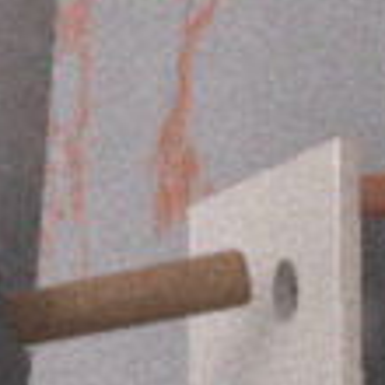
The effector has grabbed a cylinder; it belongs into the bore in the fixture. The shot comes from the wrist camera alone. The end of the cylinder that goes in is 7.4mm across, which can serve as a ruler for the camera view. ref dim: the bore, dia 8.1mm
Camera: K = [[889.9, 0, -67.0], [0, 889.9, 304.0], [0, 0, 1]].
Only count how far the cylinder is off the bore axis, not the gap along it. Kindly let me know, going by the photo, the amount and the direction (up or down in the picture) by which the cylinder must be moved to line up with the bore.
Down, 2 mm
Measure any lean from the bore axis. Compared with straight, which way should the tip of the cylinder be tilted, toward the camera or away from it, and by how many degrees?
Away from the camera, 14.2°
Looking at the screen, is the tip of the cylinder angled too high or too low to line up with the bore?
Too high
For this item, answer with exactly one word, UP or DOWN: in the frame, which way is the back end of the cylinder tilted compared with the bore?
DOWN
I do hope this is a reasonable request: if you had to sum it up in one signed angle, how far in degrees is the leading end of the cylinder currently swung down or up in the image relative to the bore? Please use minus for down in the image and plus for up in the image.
+11.5°
